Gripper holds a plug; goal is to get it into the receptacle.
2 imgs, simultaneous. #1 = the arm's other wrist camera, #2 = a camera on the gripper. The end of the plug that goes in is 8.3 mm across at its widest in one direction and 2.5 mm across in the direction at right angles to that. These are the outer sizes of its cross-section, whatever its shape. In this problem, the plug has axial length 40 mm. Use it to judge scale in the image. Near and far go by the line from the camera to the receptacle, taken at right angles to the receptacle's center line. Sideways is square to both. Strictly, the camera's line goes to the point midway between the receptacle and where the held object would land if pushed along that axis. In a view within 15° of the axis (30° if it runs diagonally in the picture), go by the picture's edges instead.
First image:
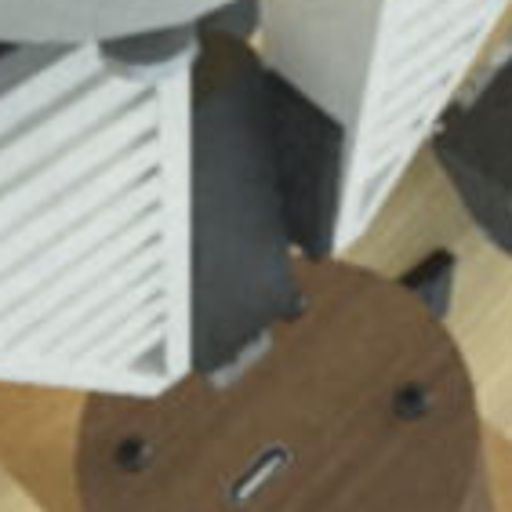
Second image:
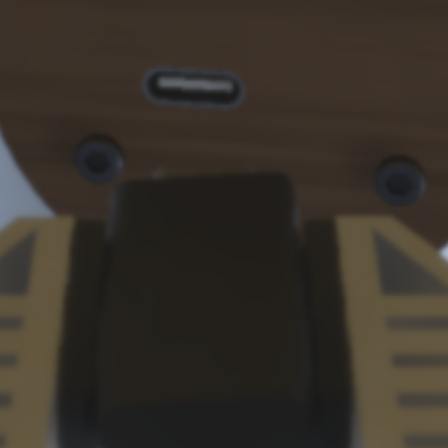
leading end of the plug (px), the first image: [240, 361]
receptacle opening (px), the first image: [258, 474]
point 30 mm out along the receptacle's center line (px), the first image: [193, 360]
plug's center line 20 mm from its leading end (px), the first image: [217, 239]
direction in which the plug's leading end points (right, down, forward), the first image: [0.11, 0.62, 0.78]
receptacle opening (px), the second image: [193, 87]
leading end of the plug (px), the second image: [204, 177]
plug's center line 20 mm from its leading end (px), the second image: [204, 293]
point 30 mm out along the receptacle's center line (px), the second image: [122, 234]
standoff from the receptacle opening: 21 mm
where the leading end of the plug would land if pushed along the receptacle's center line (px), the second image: [245, 79]
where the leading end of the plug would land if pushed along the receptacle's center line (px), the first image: [280, 441]
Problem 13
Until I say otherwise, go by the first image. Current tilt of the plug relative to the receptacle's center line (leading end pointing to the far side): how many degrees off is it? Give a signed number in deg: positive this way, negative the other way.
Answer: -3.9
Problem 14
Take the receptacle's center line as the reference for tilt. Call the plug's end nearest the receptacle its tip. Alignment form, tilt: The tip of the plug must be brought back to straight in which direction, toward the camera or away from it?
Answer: The tip must be brought back 3.9° away from the camera.
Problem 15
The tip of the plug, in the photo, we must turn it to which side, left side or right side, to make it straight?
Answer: right
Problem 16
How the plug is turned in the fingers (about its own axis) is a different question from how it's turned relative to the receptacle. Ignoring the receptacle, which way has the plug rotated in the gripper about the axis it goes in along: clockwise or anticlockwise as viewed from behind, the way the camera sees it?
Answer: anticlockwise
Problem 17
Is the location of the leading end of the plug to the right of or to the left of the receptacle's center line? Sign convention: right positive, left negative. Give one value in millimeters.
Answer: 4
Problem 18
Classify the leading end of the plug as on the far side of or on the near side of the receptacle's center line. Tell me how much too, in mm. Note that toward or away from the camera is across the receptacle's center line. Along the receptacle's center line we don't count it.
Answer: far side, 3 mm
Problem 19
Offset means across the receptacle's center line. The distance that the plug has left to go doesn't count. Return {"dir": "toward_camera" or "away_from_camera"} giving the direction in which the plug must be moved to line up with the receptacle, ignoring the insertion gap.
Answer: {"dir": "toward_camera"}
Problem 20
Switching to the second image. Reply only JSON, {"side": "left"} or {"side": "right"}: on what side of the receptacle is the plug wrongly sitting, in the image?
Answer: {"side": "right"}
